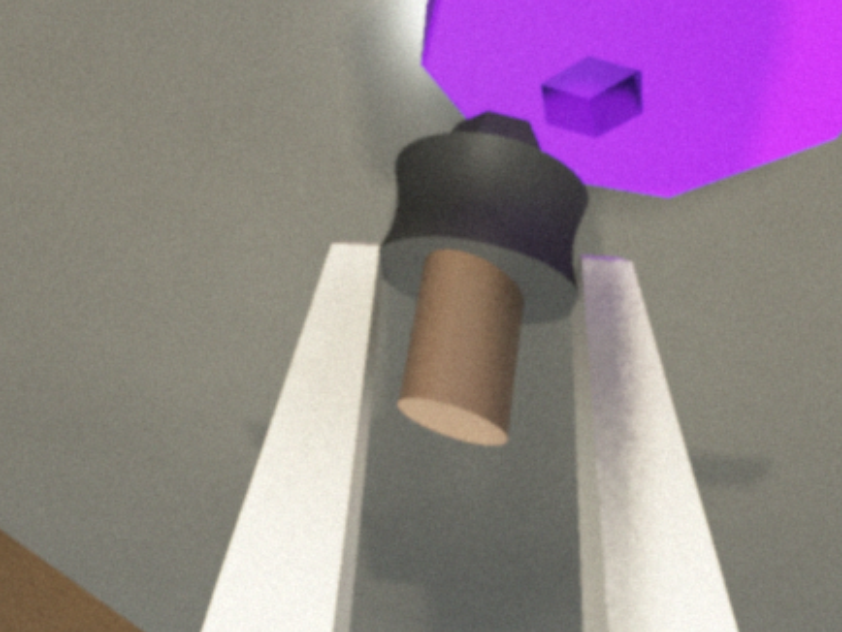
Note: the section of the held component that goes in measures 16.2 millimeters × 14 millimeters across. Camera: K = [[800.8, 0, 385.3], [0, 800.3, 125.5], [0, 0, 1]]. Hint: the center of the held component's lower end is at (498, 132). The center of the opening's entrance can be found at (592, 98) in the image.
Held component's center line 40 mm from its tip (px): (457, 399)
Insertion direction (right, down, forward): [0.08, -0.68, 0.72]
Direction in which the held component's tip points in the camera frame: [0.20, -0.85, 0.48]
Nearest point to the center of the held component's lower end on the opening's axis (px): (595, 117)
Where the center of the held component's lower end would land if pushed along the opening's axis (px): (498, 113)
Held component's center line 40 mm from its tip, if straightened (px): (506, 370)

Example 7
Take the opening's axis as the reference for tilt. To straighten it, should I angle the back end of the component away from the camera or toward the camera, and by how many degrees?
Toward the camera, 15 degrees

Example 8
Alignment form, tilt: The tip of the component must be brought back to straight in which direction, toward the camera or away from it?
The tip must be brought back 15° away from the camera.

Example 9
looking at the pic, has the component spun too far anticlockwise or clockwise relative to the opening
anticlockwise
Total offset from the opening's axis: 14.4 mm
